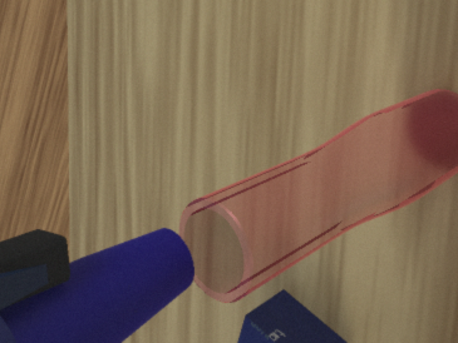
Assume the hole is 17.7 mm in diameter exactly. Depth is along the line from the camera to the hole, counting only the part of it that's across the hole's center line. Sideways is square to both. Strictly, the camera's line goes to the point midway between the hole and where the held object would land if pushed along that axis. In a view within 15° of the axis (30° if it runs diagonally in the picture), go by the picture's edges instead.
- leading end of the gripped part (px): (172, 258)
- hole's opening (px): (212, 250)
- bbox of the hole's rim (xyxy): [183, 208, 243, 293]
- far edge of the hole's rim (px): (189, 262)
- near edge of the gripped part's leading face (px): (189, 250)
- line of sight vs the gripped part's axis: 58°
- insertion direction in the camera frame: [0.60, -0.11, 0.79]
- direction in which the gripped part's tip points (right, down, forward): [0.59, -0.17, 0.79]
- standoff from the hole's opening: 5.2 mm
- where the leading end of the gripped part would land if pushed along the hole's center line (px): (192, 249)
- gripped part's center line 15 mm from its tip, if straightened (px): (108, 291)
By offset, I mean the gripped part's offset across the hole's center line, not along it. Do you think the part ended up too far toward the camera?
No
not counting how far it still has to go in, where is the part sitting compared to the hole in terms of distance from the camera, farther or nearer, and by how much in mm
farther, 6.0 mm
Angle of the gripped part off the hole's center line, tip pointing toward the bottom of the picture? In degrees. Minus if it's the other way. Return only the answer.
-3
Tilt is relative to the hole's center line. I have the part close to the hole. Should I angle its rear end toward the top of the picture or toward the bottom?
Top
